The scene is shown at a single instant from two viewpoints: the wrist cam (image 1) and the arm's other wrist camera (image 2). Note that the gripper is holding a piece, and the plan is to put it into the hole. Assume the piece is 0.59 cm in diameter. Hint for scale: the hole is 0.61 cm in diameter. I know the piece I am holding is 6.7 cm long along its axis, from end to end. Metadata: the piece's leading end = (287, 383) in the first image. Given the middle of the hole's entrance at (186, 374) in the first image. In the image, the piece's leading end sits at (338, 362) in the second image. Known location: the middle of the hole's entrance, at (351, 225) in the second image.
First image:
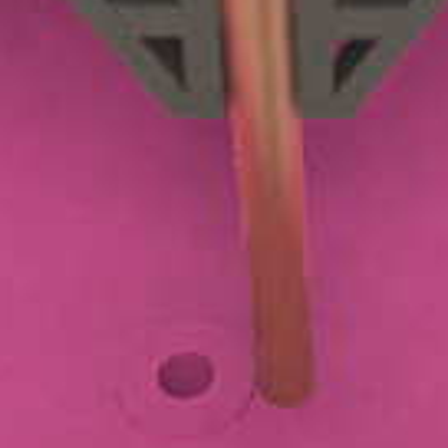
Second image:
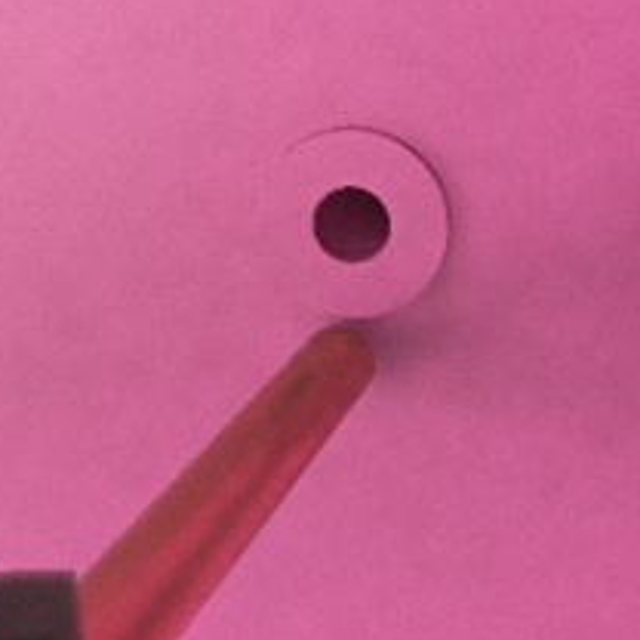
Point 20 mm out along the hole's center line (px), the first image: (172, 240)
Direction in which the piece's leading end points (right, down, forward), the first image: [0.02, 0.75, 0.66]
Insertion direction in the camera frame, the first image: [0.00, 0.81, 0.59]
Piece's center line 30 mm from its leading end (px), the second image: (155, 579)
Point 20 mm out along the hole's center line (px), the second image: (279, 323)
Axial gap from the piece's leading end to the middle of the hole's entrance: 0.04 cm
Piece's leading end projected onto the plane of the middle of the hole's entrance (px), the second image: (340, 359)
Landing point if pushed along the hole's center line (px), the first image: (287, 385)
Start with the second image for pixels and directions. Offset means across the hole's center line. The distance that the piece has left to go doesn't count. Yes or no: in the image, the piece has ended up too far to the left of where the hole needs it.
Yes
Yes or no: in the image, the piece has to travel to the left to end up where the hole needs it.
No
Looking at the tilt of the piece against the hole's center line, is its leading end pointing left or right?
Right
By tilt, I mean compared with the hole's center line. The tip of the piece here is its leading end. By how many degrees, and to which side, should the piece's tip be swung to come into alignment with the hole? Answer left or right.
5.7 degrees, left
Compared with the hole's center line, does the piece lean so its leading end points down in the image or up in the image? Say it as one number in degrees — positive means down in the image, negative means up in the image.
+1.0
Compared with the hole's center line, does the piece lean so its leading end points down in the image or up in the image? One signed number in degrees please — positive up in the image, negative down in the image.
-1.0
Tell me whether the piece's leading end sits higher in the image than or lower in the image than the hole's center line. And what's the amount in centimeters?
Lower, 1.07 cm
